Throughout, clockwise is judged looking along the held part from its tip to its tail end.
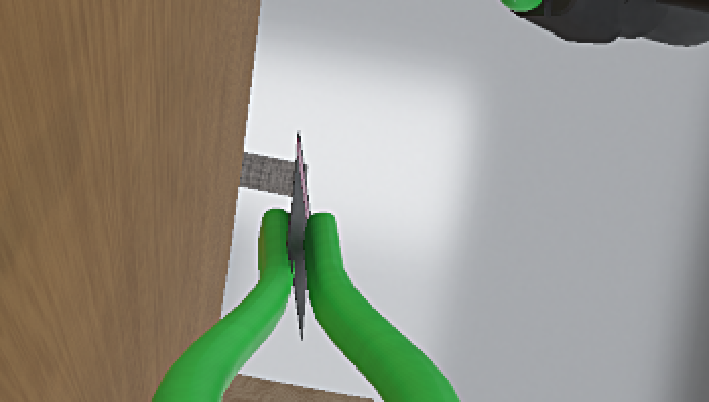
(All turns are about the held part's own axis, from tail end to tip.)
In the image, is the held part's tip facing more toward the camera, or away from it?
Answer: away
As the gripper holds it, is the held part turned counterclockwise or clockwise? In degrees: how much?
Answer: clockwise, 17°
